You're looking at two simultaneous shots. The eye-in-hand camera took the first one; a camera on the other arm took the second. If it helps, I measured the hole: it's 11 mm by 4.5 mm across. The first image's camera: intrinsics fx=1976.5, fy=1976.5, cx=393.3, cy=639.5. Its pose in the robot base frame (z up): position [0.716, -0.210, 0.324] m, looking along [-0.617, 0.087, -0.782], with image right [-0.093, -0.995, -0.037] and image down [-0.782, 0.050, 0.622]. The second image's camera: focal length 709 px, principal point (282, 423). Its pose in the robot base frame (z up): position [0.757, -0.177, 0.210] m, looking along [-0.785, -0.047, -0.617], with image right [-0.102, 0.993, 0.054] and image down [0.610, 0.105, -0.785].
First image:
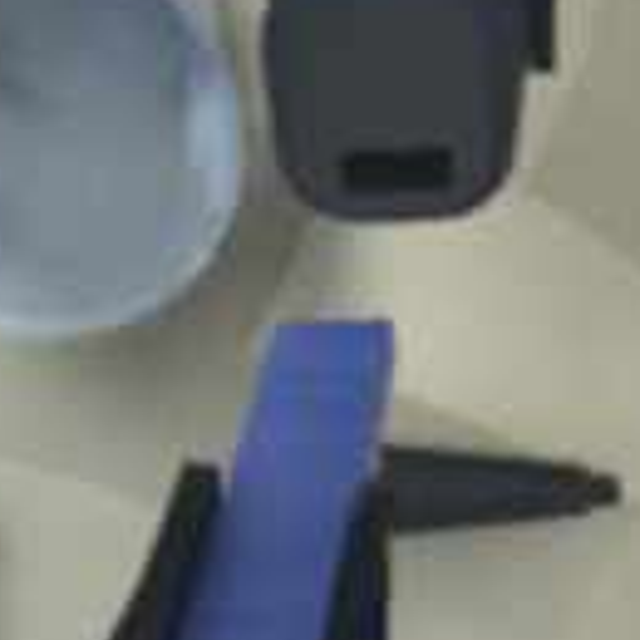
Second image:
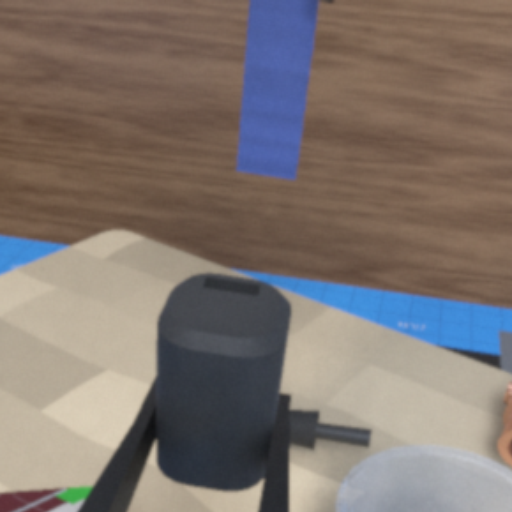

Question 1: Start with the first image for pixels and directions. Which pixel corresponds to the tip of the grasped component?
(336, 340)

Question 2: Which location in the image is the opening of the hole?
(396, 171)

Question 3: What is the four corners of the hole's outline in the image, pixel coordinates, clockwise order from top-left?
(338, 152), (450, 147), (454, 190), (343, 195)

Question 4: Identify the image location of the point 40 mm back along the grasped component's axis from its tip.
(270, 599)

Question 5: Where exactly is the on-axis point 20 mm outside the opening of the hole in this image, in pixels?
(373, 265)

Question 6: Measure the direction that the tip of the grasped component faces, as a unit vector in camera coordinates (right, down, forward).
[0.10, -0.61, 0.79]

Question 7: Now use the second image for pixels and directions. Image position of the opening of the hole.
(231, 286)

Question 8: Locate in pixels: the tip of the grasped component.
(267, 171)

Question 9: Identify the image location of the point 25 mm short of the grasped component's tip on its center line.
(282, 19)

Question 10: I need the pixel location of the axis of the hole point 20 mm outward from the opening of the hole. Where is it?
(240, 186)

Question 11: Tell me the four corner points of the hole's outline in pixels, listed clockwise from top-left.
(206, 276), (261, 285), (258, 296), (202, 287)

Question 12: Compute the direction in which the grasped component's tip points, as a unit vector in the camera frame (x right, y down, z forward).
[-0.12, 0.77, 0.63]

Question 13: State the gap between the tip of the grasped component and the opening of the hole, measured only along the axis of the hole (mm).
21 mm

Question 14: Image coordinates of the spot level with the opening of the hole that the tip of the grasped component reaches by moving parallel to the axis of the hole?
(256, 273)

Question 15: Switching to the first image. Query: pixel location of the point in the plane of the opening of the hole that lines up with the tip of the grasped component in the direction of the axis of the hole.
(363, 237)

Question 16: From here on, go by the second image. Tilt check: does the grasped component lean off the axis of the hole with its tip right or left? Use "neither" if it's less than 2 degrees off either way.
neither

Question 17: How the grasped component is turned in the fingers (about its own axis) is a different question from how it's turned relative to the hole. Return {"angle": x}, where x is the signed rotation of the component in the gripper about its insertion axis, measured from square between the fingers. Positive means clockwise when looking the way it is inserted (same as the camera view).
{"angle": -9.9}

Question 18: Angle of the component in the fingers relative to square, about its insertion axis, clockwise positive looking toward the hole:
-9.9°

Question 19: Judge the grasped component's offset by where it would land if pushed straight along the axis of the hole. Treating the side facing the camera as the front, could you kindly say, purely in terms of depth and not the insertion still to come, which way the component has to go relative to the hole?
Toward the front

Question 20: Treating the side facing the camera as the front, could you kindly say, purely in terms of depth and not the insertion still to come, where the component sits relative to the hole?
Behind it

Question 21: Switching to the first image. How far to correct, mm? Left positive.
-2 mm

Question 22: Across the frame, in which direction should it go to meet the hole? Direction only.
right

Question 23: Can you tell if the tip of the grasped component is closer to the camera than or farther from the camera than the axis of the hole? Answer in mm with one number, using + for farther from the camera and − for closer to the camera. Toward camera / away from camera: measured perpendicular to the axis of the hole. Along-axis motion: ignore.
8

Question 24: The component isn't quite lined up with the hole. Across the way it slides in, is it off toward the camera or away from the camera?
away
